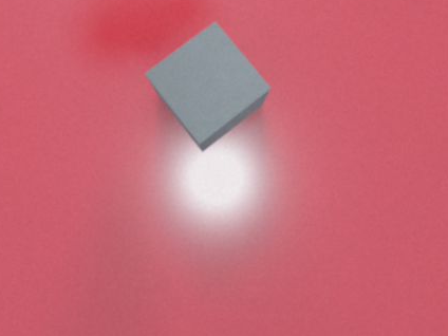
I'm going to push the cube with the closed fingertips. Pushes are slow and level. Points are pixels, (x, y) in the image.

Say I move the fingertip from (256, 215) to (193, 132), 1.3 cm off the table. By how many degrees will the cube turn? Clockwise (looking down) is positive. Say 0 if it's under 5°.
22
